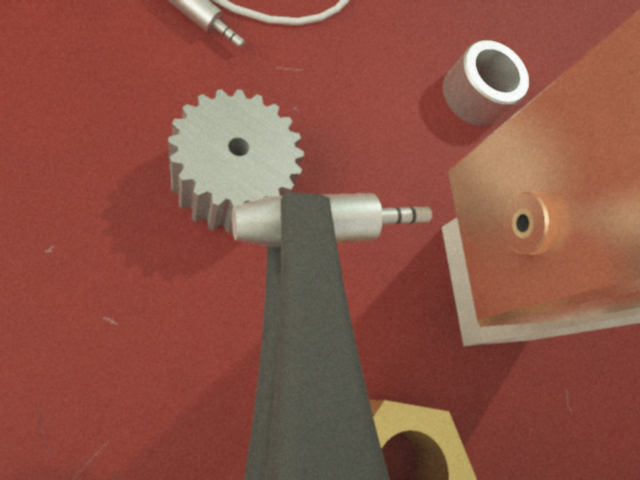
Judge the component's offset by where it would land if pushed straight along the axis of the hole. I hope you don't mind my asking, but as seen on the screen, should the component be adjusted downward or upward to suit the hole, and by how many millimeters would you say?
Downward, 1.7 mm
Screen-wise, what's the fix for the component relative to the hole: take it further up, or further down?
Take it further down on the screen.
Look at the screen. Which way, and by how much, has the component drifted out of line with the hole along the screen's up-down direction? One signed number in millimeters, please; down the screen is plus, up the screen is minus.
-1.7 mm
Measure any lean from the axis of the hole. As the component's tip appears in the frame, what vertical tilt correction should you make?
Tip tilted down
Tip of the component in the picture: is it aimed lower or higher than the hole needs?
higher
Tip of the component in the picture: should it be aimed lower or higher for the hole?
lower
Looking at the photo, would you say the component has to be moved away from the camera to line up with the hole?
No
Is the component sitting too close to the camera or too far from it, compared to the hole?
Too far
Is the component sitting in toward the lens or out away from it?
out
